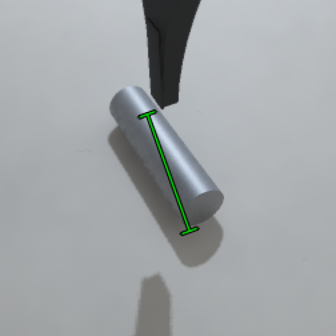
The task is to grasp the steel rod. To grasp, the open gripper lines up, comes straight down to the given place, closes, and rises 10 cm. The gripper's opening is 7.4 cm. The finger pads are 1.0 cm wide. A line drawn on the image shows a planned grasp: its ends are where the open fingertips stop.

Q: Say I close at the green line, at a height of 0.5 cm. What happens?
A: A finger hits the steel rod on the way in.
